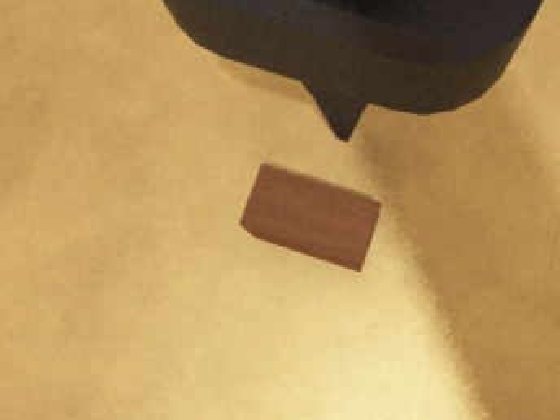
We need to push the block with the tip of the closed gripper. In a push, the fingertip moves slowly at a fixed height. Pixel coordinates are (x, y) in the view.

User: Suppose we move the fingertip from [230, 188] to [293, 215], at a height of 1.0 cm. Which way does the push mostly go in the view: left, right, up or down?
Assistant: right

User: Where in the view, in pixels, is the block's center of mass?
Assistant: [313, 221]

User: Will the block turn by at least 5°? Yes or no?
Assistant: No
